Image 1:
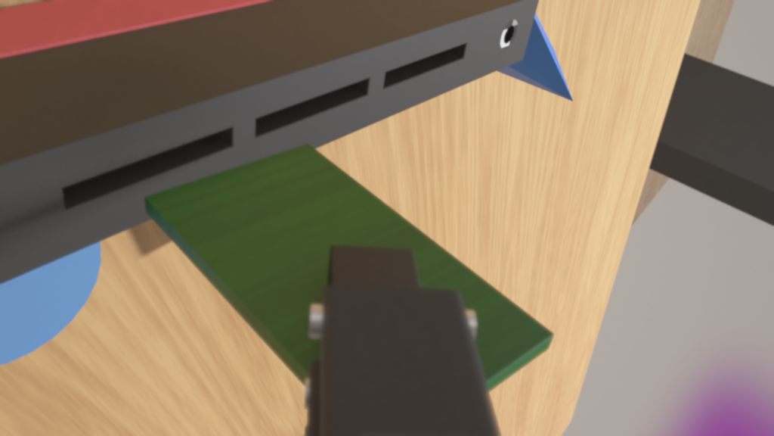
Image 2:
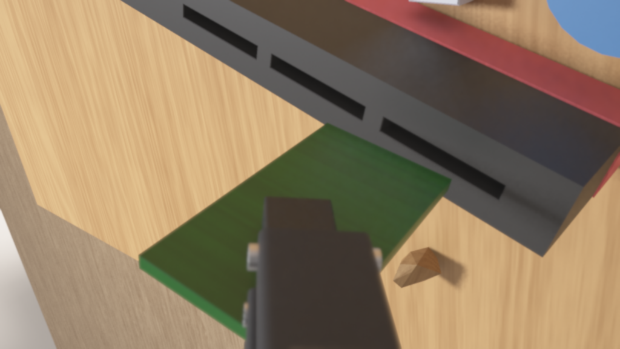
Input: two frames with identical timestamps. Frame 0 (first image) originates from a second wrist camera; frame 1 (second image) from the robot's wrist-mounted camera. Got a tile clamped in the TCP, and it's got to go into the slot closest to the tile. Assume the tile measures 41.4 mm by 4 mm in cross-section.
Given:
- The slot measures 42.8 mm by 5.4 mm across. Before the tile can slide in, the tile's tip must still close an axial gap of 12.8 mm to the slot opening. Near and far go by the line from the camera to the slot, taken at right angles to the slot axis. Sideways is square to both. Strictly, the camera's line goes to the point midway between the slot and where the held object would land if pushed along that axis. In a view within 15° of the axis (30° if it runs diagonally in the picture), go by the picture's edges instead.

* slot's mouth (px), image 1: (156, 165)
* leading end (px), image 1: (232, 174)
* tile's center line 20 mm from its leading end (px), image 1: (283, 221)
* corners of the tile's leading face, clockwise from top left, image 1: (143, 196), (307, 142), (306, 156), (145, 211)
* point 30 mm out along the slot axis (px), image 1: (246, 229)
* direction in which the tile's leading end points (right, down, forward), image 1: [-0.66, -0.52, 0.54]
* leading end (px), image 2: (385, 154)
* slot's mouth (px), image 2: (438, 156)
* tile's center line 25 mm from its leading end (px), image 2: (341, 194)
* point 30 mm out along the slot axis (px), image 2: (380, 197)
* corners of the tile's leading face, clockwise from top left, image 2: (327, 122), (452, 178), (448, 190), (325, 133)
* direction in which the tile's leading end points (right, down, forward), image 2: [0.55, -0.44, 0.71]
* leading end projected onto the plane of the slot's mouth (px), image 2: (409, 140)
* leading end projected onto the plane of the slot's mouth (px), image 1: (196, 150)
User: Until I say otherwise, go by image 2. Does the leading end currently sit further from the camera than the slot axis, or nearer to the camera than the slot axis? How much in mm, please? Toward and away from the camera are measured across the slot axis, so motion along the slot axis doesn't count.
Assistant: 6 mm further
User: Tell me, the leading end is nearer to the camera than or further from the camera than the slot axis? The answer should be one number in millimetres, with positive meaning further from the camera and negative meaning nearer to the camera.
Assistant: 6
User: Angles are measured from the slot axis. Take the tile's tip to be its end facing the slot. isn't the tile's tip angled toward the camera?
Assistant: no
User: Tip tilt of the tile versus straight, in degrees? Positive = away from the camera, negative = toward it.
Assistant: +5°
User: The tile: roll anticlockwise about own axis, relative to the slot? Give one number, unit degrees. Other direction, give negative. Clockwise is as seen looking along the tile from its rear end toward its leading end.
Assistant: 2
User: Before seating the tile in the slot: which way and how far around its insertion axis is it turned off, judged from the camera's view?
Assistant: counterclockwise 2°
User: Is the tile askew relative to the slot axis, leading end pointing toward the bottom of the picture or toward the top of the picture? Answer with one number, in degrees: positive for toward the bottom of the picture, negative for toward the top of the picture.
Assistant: -6
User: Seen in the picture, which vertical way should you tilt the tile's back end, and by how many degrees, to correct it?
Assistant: Up, 6°
